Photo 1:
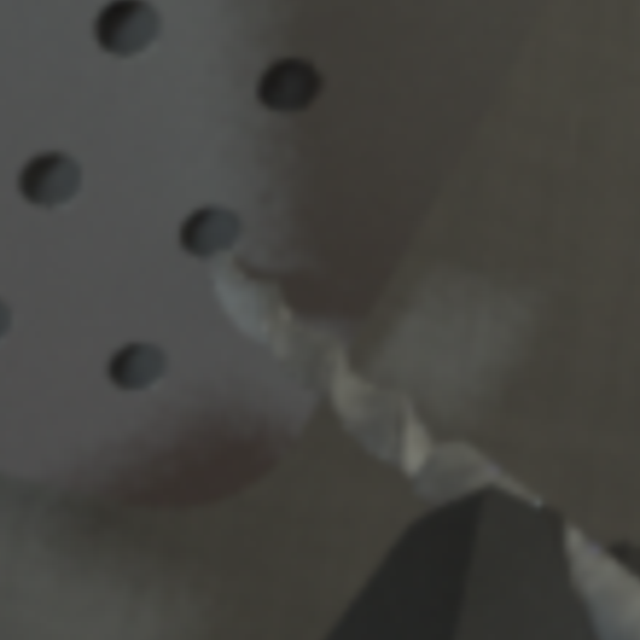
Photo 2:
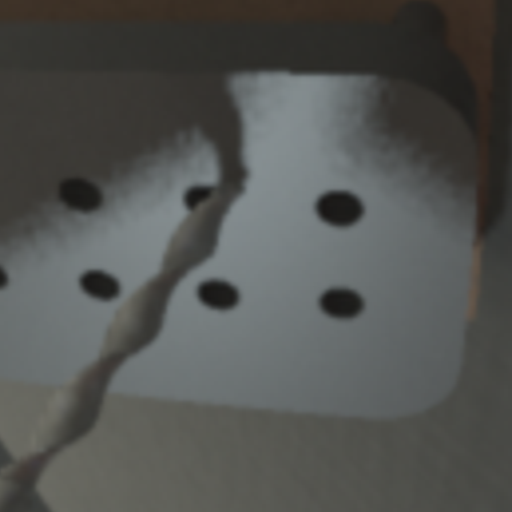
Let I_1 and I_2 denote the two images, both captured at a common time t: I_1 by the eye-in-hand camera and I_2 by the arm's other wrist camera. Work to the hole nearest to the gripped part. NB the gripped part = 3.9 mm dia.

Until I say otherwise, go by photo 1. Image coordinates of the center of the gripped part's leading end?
(224, 273)
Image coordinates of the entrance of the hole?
(210, 233)
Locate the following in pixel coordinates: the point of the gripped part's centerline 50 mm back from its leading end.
(610, 613)
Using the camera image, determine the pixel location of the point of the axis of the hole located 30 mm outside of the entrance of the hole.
(336, 520)
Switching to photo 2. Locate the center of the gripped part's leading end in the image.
(229, 191)
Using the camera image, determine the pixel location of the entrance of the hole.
(206, 202)
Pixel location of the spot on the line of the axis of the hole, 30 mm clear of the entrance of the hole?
(118, 483)
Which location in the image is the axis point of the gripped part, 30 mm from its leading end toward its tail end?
(43, 451)
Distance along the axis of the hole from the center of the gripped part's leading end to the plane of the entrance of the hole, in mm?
0.6 mm
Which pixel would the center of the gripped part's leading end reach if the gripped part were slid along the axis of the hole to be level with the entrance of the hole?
(230, 186)
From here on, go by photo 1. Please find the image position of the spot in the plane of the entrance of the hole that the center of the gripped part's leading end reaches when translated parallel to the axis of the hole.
(222, 269)
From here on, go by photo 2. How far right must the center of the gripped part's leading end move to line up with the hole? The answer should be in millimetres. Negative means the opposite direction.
-1.7
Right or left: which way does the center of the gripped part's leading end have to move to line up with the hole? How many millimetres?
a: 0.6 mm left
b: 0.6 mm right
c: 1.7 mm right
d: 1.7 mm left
d
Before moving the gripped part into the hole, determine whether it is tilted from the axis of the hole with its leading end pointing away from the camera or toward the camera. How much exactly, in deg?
toward, 4.6°
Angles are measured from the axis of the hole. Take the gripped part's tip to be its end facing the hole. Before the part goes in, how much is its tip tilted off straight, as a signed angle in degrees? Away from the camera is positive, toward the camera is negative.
-4.6°
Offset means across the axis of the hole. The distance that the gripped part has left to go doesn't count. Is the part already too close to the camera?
Yes
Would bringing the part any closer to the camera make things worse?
Yes
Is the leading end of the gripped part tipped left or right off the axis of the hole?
right
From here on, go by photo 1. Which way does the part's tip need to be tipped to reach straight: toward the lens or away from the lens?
Toward the lens, by 11.1°.
